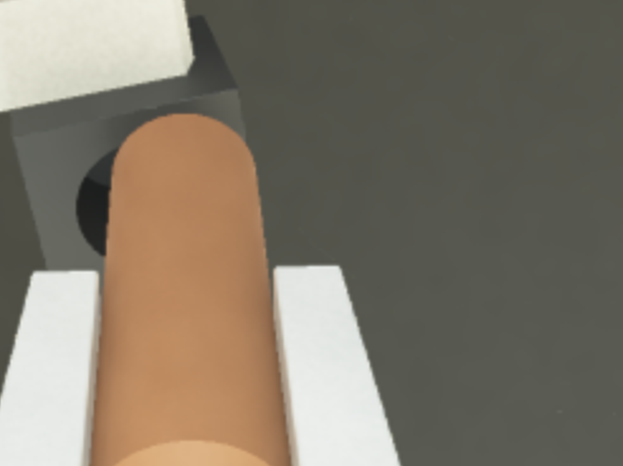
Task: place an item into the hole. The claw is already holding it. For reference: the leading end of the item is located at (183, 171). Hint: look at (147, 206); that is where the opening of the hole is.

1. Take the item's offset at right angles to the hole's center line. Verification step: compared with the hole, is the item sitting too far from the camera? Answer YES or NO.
NO
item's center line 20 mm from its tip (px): (185, 267)
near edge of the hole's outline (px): (128, 143)
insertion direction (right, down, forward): [-0.13, -0.49, 0.87]
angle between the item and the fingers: 0.0°
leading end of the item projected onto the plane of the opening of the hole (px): (180, 161)
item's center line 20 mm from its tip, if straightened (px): (212, 259)
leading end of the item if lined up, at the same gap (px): (149, 216)
